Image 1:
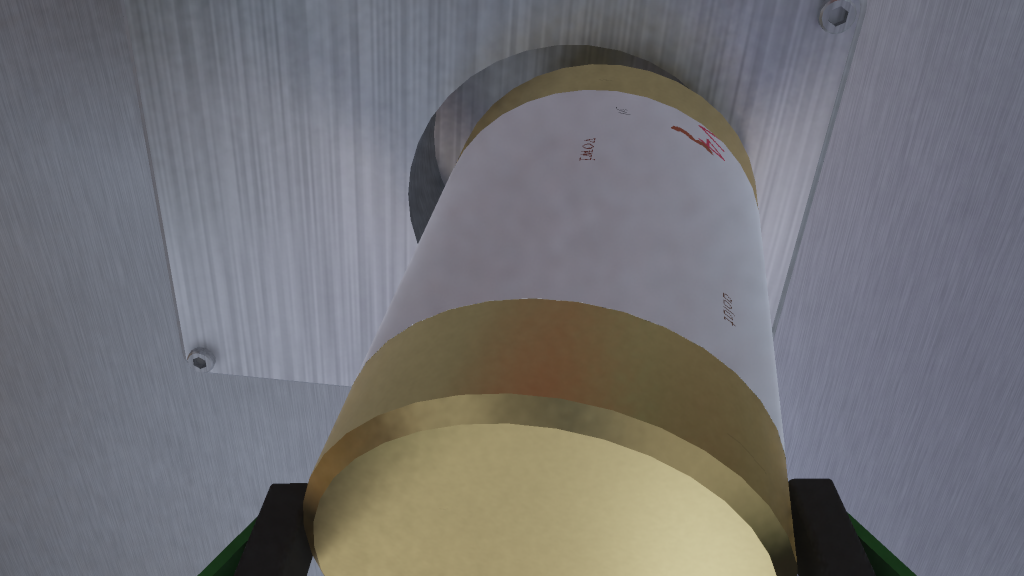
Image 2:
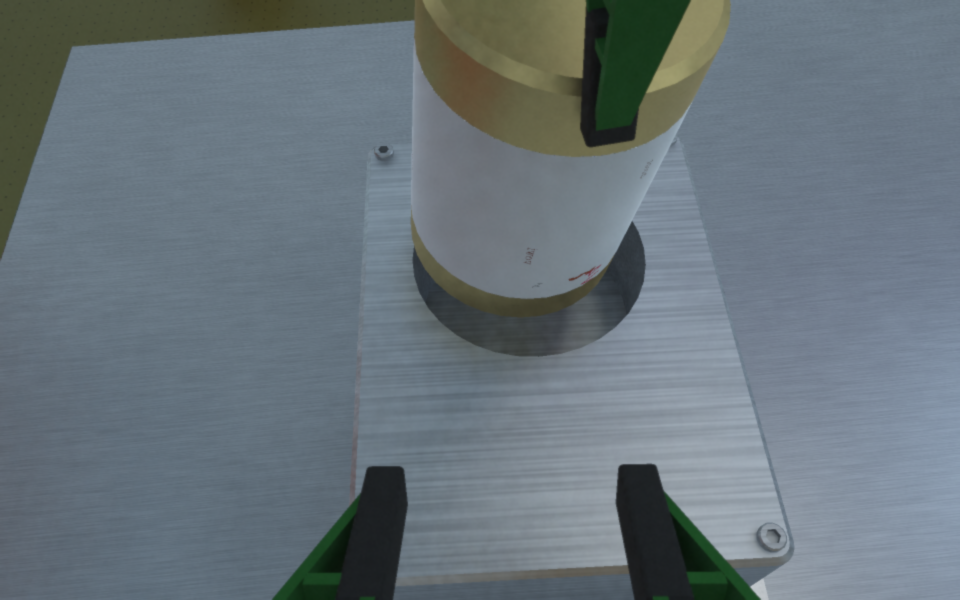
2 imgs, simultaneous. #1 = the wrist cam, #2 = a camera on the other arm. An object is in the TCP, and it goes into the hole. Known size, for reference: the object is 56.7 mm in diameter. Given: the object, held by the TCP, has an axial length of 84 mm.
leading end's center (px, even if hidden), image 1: [602, 201]
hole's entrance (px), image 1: [570, 208]
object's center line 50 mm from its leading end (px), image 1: [571, 380]
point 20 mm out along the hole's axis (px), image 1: [568, 258]
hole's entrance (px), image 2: [528, 254]
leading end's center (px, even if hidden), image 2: [512, 229]
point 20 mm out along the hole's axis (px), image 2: [531, 207]
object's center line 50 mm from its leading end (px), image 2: [543, 103]
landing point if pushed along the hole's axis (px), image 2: [512, 238]
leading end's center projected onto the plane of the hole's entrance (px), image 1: [602, 192]
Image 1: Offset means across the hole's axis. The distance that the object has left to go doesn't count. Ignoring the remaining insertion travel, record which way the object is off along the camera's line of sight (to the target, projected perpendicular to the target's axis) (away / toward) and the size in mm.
Toward, 3.5 mm
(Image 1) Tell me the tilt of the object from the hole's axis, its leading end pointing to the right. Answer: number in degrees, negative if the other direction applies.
6
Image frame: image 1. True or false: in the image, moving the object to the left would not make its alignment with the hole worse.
True
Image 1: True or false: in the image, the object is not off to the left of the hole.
True
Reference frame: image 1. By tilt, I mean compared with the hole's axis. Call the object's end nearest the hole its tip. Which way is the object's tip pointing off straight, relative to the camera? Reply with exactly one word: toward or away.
toward
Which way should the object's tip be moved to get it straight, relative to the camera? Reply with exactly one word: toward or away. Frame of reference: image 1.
away
